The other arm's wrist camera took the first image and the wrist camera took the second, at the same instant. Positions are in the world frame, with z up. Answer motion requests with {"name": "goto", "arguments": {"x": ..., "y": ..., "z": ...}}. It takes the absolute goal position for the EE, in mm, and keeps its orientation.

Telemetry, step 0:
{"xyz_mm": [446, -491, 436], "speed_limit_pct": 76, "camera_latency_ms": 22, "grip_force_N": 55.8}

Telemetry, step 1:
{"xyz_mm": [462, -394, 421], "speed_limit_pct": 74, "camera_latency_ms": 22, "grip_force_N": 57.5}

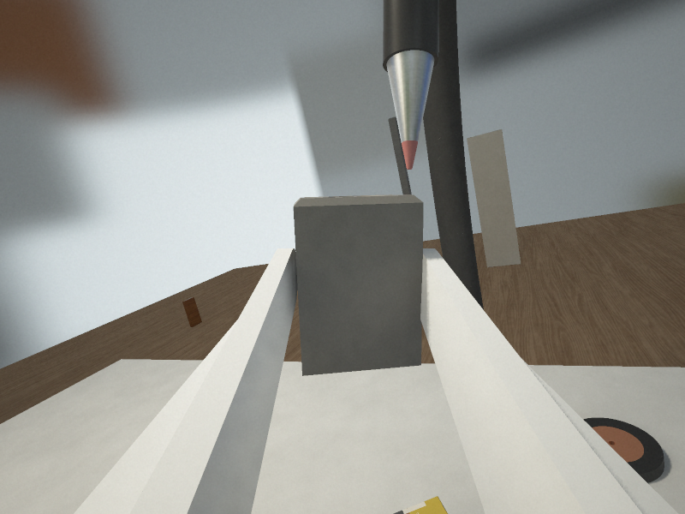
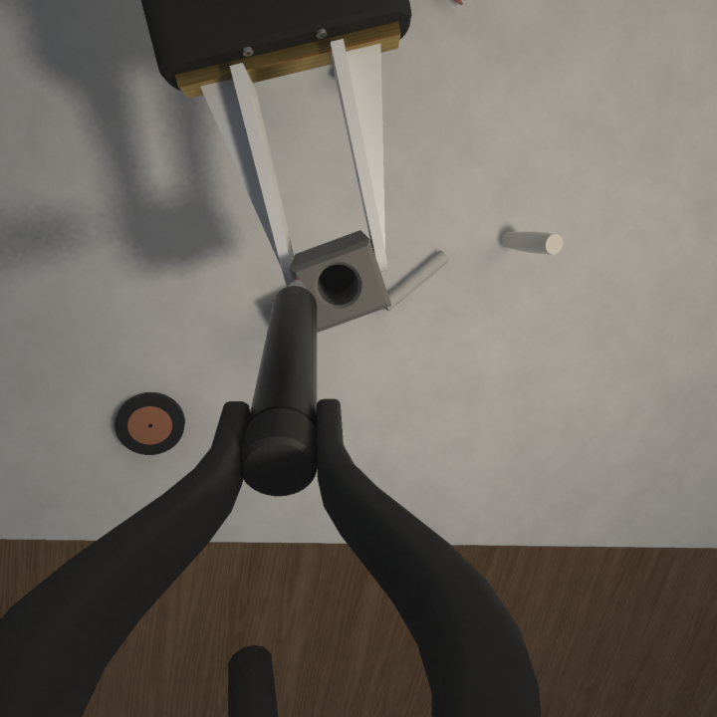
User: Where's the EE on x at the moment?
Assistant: 462
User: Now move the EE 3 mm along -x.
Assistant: {"name": "goto", "arguments": {"x": 459, "y": -394, "z": 421}}
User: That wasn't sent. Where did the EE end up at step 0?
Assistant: [446, -491, 436]
